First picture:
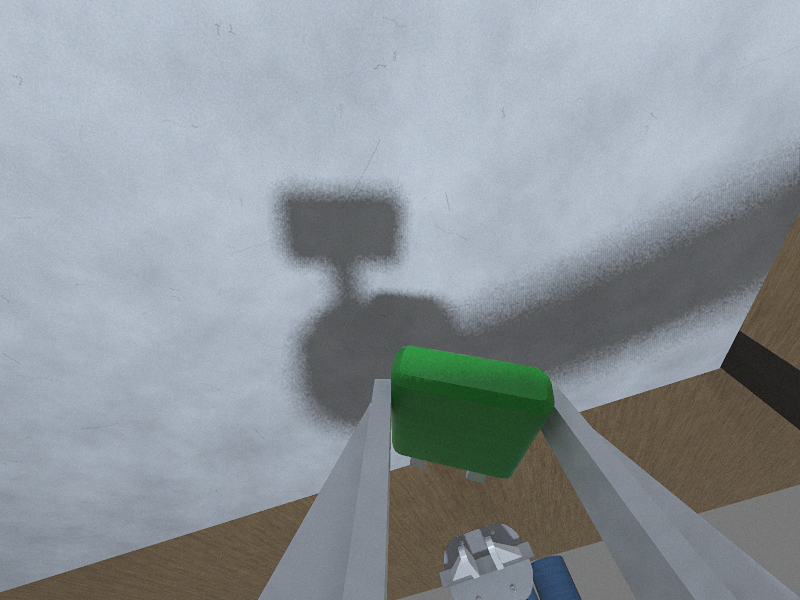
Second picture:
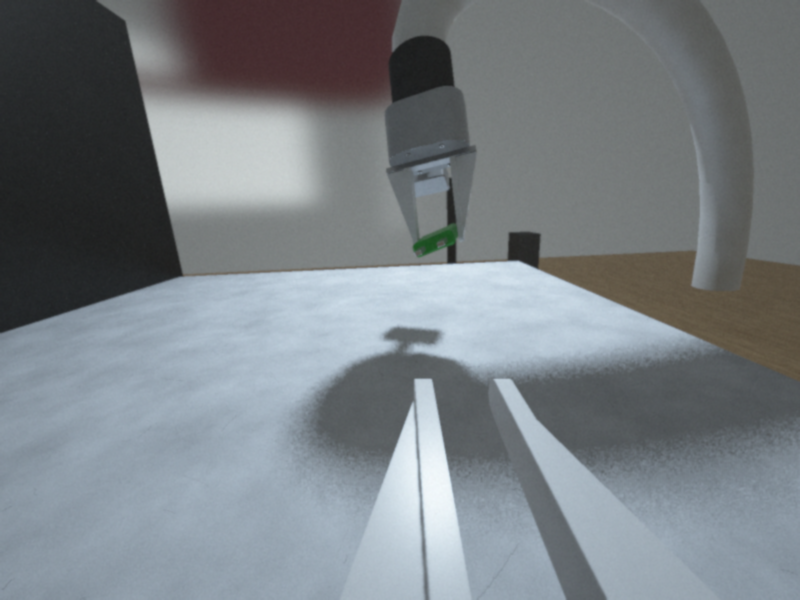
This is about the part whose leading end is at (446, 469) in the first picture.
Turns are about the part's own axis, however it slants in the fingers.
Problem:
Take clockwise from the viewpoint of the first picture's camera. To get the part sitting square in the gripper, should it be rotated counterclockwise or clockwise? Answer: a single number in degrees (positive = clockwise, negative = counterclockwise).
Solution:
-13
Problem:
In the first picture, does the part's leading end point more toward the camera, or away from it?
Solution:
Away
